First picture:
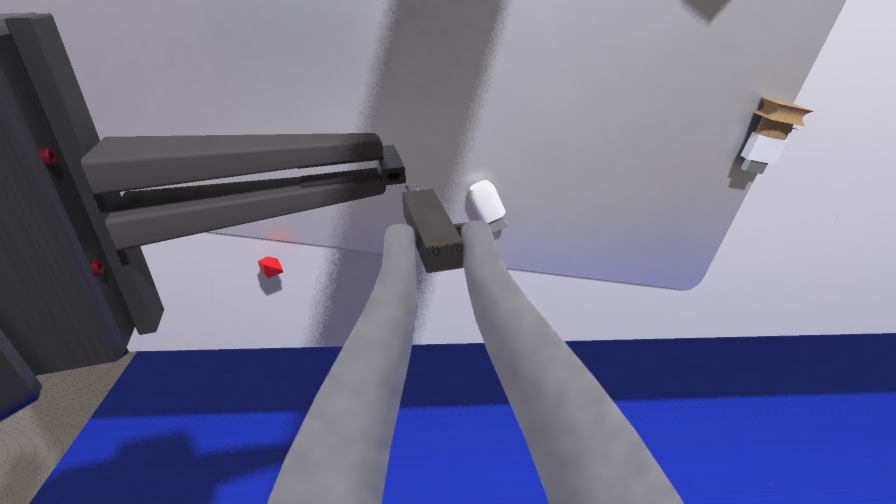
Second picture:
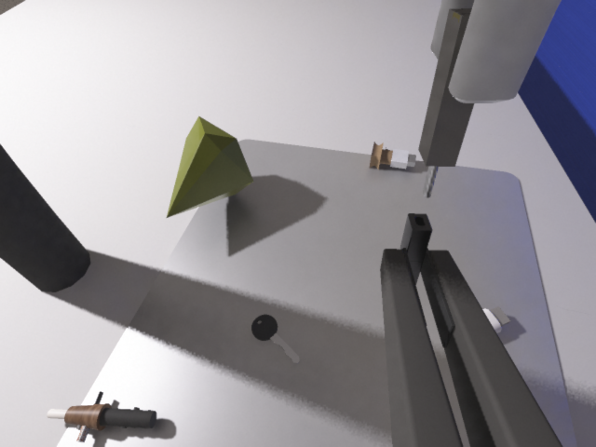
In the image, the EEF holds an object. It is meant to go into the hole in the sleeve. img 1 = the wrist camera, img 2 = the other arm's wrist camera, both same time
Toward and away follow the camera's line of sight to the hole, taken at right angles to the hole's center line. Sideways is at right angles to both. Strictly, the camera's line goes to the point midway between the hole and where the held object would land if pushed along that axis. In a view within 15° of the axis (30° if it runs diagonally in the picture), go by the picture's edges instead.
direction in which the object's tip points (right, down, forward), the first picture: [-0.24, -0.49, 0.84]
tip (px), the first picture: (410, 186)
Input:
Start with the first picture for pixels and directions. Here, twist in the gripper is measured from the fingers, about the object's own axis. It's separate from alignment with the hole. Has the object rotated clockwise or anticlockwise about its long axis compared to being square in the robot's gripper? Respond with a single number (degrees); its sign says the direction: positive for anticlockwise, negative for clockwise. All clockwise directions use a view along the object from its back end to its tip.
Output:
0
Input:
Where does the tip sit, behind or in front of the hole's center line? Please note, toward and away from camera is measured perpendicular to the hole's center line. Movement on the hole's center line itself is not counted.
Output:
behind
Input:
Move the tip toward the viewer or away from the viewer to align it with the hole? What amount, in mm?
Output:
3 mm toward
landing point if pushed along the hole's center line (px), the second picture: (421, 212)
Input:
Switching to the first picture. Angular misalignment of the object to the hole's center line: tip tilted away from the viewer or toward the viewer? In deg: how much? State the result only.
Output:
0°
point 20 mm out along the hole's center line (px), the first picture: (404, 201)
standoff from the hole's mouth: 6 mm
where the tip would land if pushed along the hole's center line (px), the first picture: (407, 179)
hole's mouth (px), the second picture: (420, 220)
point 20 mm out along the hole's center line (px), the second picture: (436, 159)
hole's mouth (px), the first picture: (394, 176)
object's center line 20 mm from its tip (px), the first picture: (423, 213)
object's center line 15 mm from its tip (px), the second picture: (438, 146)
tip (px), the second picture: (426, 194)
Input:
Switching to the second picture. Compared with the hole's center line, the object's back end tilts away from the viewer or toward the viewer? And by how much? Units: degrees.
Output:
0°
